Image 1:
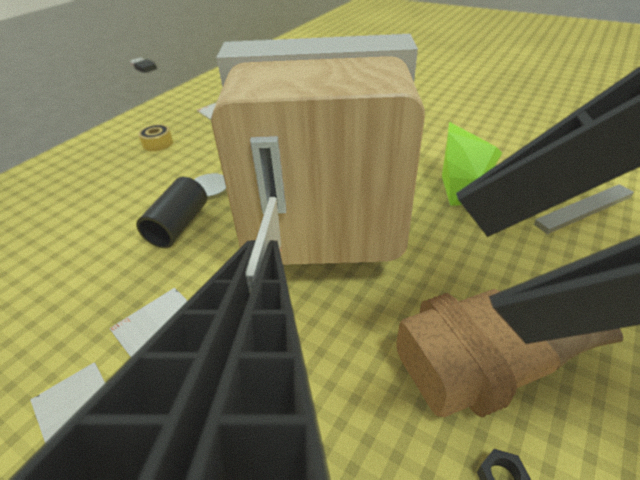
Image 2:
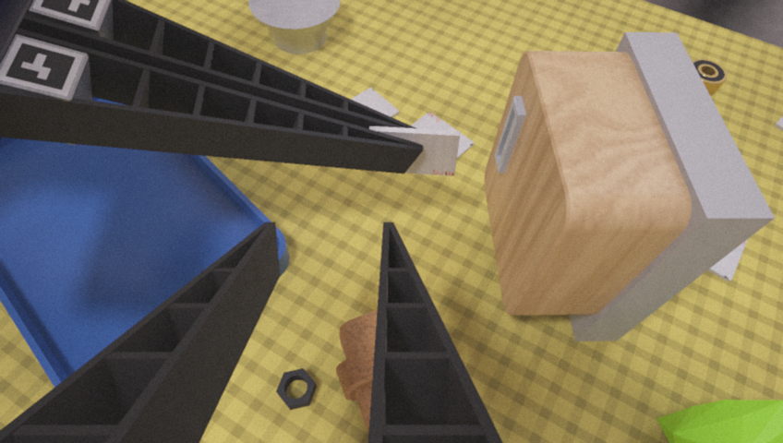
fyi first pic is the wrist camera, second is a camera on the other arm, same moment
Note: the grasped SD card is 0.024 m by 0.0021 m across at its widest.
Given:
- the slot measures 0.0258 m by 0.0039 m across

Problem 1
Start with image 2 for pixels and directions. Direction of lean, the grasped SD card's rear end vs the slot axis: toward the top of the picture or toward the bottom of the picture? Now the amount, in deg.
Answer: up, 3 degrees
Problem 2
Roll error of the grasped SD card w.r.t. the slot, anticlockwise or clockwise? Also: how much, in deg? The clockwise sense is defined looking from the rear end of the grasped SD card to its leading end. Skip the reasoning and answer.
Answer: clockwise, 2 degrees
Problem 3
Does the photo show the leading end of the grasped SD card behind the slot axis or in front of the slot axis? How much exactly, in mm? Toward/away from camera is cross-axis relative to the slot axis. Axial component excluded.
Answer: behind, 2.9 mm
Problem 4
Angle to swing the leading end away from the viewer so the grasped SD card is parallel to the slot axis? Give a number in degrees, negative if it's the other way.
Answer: 8
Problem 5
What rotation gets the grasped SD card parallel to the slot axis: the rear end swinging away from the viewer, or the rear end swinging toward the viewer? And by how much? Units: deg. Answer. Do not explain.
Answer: toward, 8 degrees
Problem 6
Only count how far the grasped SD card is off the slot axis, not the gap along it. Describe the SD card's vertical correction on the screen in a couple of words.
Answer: Move it up
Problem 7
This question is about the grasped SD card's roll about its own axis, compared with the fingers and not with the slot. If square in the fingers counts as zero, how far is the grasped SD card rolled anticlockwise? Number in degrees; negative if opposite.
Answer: 0
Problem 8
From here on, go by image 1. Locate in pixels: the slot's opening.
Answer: (269,180)
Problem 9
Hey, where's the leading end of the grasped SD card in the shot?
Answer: (276,224)
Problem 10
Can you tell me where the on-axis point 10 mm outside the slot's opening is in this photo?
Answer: (266,196)
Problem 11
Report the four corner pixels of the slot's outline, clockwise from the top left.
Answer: (258,148), (270,147), (278,208), (268,209)
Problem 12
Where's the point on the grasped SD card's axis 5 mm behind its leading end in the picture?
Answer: (273,235)
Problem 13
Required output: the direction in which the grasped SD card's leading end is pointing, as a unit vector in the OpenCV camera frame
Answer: [0.12, -0.72, 0.68]
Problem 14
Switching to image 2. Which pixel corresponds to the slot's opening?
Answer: (505,136)
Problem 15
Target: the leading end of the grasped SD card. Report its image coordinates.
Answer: (457,154)
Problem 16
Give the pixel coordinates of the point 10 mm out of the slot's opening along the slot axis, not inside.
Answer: (477,136)
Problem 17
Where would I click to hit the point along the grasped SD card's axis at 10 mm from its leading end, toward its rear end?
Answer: (430,153)
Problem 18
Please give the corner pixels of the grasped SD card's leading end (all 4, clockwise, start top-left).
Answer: (460,131), (460,135), (454,176), (454,171)
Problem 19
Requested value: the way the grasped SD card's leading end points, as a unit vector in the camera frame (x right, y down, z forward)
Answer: [1.00, 0.07, -0.07]
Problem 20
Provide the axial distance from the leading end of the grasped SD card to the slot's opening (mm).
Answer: 16.9 mm
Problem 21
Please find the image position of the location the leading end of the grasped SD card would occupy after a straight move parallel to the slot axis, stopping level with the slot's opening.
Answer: (502,154)
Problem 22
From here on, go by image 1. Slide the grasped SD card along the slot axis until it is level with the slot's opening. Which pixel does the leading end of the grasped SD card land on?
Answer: (279,194)
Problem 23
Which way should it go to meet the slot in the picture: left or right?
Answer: Left
